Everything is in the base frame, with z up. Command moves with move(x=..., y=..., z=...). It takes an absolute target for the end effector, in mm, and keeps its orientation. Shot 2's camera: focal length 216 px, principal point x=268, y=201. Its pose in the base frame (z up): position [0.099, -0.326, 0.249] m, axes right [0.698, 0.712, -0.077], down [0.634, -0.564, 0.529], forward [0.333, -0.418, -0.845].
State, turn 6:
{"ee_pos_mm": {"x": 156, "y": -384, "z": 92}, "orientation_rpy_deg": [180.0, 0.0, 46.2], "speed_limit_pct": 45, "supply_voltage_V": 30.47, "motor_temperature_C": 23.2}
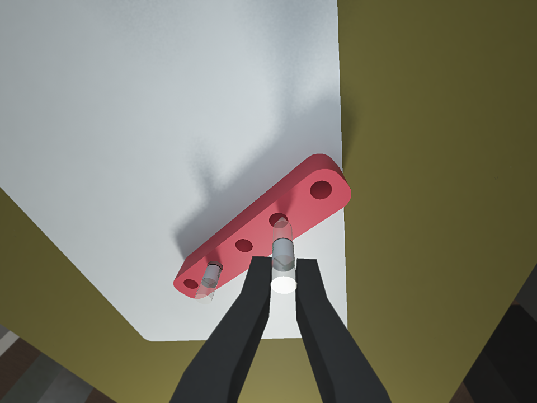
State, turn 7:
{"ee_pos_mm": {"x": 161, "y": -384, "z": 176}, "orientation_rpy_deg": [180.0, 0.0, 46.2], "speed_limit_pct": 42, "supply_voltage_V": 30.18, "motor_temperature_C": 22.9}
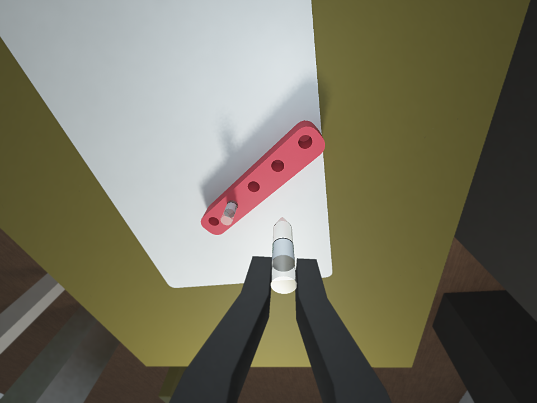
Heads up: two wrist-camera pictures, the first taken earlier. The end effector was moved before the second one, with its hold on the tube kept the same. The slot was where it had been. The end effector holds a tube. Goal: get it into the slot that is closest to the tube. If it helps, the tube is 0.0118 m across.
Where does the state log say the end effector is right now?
{"x": 161, "y": -384, "z": 176}
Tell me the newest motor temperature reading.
22.9 C
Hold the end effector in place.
move(x=161, y=-384, z=176)
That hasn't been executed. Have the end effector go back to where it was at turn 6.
move(x=156, y=-384, z=92)
